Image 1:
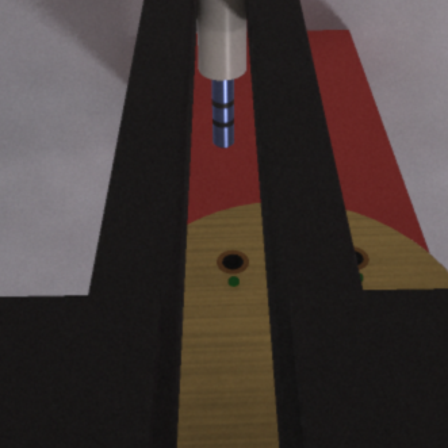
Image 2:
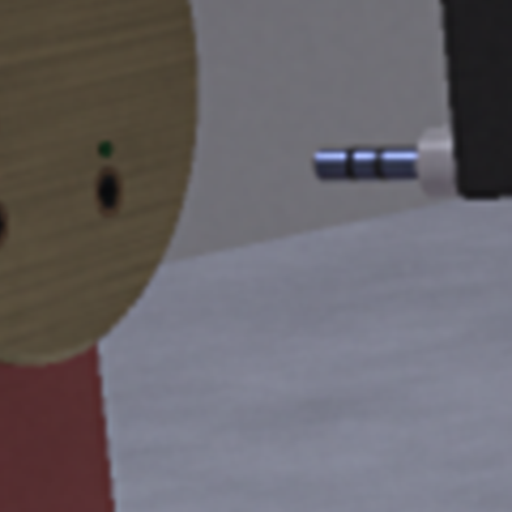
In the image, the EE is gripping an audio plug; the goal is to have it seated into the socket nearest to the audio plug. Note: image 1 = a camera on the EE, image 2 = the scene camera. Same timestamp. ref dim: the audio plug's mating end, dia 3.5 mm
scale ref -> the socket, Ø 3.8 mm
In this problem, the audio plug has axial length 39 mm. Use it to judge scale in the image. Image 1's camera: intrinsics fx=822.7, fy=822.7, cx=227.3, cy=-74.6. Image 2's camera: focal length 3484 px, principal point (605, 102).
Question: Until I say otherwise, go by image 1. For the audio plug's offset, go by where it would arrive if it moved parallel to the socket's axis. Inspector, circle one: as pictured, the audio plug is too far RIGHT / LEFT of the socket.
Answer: Left

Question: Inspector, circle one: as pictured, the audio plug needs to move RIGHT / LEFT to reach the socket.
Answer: Right

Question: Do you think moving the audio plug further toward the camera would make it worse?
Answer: Yes

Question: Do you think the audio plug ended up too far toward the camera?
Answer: Yes

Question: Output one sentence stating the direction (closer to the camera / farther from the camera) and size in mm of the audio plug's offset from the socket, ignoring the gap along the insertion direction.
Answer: The audio plug is 2.3 mm closer to the camera.
